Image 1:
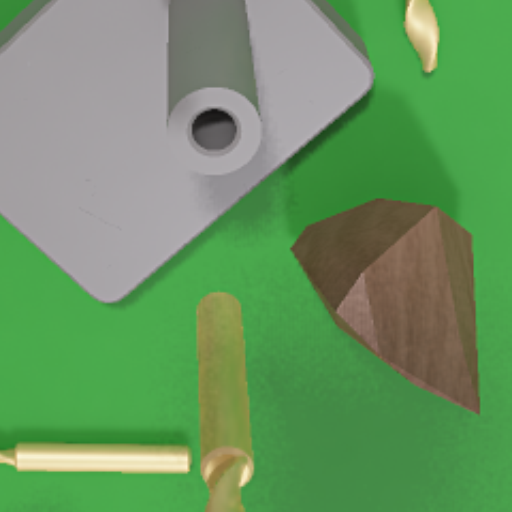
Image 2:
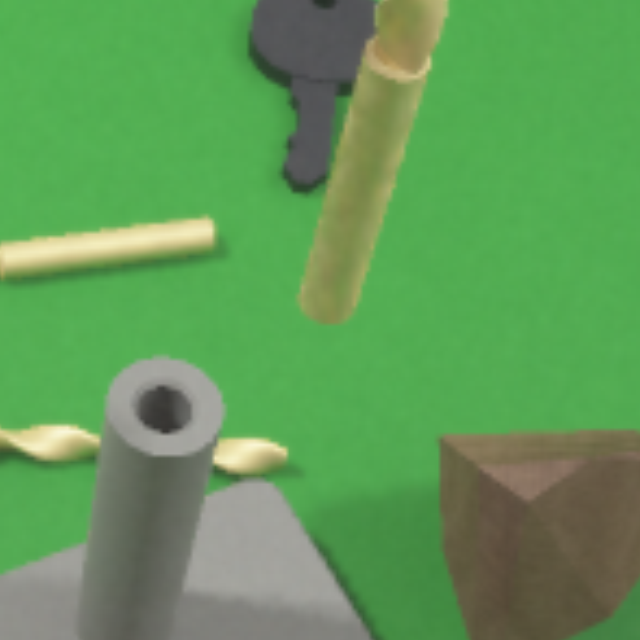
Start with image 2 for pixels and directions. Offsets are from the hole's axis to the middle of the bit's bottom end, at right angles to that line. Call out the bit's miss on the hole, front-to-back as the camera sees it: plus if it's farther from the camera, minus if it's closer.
-0.7 mm

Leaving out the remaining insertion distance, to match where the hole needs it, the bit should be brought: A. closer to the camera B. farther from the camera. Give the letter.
B

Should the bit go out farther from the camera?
Yes

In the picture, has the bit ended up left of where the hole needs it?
No

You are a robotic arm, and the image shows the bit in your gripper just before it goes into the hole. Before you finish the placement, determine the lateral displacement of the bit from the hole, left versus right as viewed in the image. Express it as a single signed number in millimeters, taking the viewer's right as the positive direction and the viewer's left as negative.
+12.1 mm
